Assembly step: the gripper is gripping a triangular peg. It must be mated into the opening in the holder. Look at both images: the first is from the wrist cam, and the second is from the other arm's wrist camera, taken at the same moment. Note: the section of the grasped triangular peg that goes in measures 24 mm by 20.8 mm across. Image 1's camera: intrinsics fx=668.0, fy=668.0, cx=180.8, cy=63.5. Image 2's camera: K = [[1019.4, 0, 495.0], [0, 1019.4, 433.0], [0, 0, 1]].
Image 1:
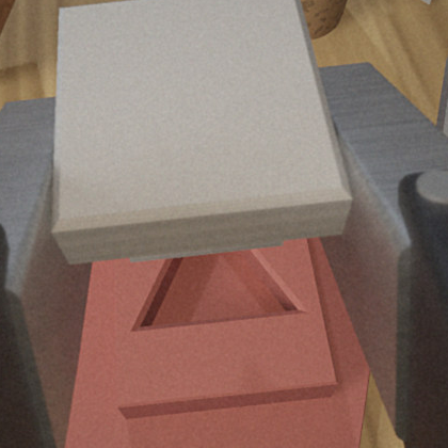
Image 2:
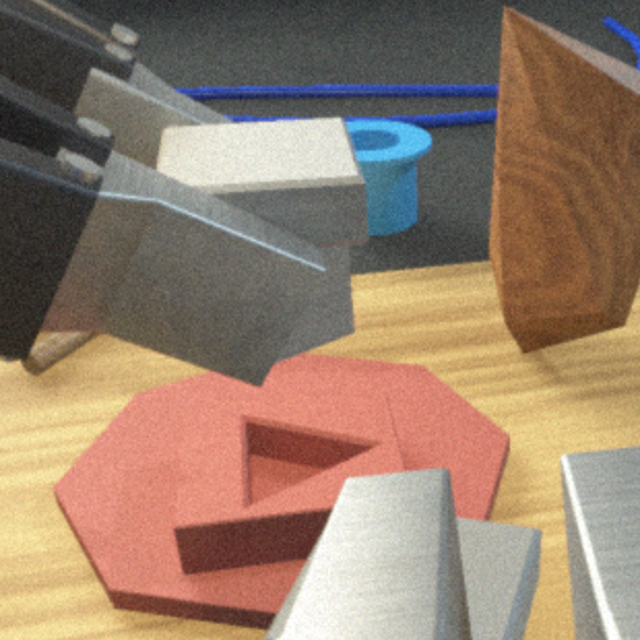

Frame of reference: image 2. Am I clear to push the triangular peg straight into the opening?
Yes. It's lined up and straight, so slide it straight in.
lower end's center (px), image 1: (202, 213)
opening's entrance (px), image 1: (213, 271)
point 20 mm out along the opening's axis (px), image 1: (209, 229)
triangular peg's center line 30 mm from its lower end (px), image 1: (190, 114)
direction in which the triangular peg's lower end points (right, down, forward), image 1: [0.07, 0.60, 0.80]
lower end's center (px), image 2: (280, 339)
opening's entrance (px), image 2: (290, 453)
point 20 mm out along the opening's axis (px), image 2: (279, 366)
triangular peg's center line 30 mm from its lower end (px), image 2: (261, 184)
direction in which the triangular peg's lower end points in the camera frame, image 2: [-0.01, 0.83, 0.56]
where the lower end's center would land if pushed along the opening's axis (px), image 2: (293, 450)
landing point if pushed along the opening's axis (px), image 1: (208, 268)
